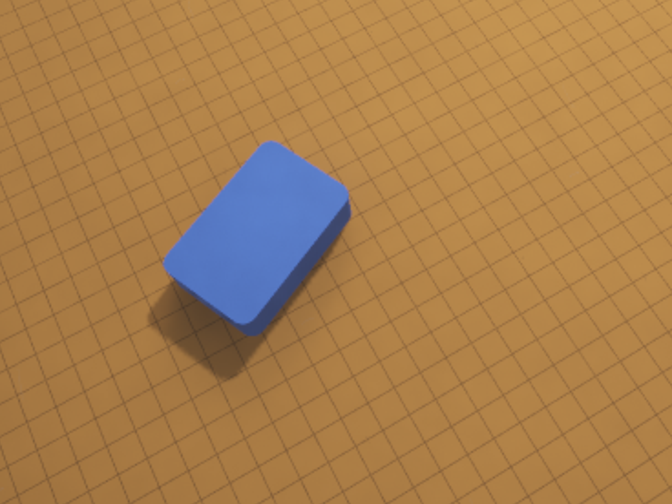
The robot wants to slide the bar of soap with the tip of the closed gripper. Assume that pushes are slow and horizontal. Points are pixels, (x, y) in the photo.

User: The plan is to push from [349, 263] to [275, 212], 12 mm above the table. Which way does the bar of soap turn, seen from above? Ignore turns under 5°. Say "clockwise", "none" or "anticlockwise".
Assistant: anticlockwise
